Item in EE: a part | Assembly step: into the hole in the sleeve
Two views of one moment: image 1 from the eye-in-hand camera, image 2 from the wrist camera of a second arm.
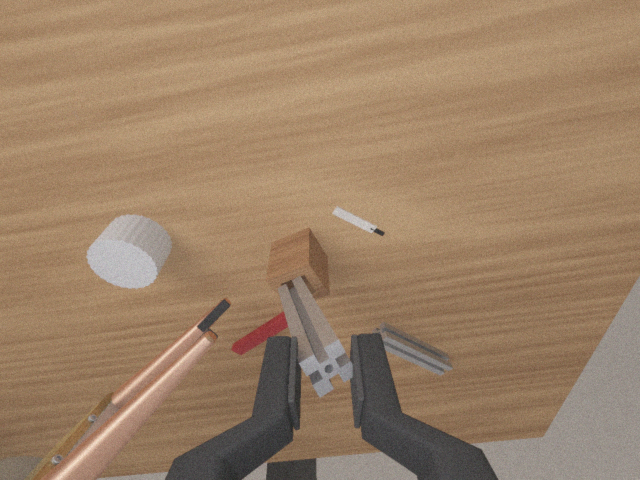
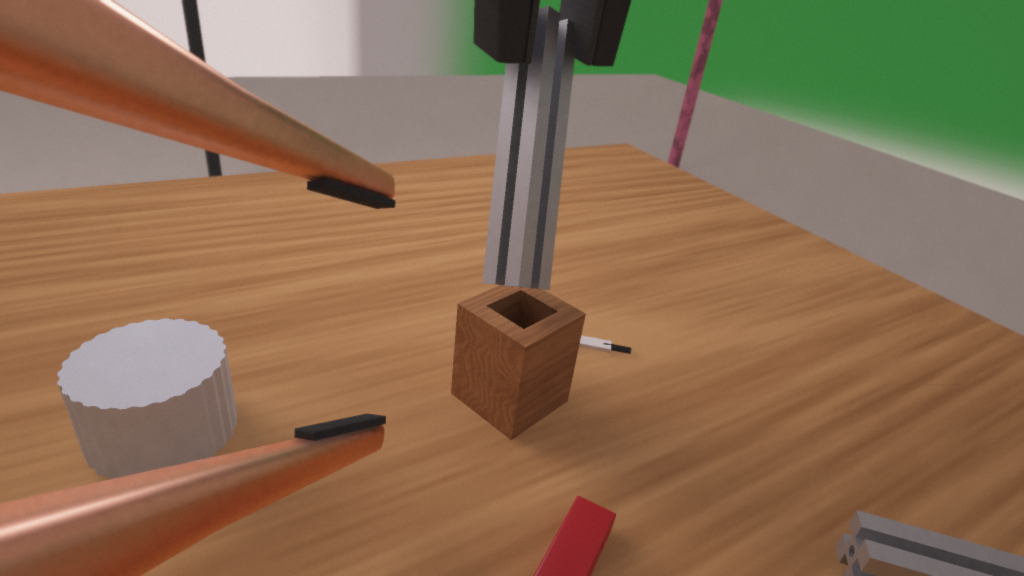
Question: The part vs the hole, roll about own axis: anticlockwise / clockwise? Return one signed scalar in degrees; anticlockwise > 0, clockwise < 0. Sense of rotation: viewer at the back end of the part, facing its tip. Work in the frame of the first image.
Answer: -2
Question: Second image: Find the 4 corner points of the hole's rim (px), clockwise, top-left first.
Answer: [486, 305], [520, 289], [558, 311], [523, 329]
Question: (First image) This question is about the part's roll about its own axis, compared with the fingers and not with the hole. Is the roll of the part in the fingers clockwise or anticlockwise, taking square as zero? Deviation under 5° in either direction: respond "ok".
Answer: anticlockwise
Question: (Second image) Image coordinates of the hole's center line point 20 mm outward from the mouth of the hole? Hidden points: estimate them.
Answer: [530, 252]
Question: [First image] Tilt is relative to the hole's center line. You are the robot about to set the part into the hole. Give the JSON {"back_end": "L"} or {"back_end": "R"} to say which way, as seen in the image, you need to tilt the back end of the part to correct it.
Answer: {"back_end": "L"}
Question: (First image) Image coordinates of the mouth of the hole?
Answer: [298, 288]
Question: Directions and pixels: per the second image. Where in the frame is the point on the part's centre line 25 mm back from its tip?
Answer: [524, 207]
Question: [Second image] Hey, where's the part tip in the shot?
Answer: [516, 286]
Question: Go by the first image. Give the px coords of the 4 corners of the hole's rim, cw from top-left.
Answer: [280, 283], [304, 274], [316, 292], [293, 300]
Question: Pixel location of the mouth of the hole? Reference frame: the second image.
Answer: [522, 308]
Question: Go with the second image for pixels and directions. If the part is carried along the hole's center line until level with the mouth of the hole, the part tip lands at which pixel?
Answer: [513, 304]
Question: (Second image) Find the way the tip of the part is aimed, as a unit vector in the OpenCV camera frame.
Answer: [-0.11, 0.99, 0.00]
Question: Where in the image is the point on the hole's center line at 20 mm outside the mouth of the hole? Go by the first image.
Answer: [297, 314]
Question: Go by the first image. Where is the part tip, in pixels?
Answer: [294, 292]
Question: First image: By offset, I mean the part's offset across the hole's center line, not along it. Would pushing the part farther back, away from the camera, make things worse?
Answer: No
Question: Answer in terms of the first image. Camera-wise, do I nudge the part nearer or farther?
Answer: farther
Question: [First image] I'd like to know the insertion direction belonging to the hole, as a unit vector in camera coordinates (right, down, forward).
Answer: [-0.02, -0.61, 0.79]
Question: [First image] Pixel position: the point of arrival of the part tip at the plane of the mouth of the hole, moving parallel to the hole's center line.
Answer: [295, 284]
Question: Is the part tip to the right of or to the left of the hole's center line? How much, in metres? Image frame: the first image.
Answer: 0.0020 m left
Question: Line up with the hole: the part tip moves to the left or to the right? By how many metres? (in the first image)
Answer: 0.0020 m right
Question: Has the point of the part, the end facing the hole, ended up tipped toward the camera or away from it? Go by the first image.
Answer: Away from it
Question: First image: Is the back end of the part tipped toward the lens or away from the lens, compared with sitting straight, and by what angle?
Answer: Toward the lens, 29°
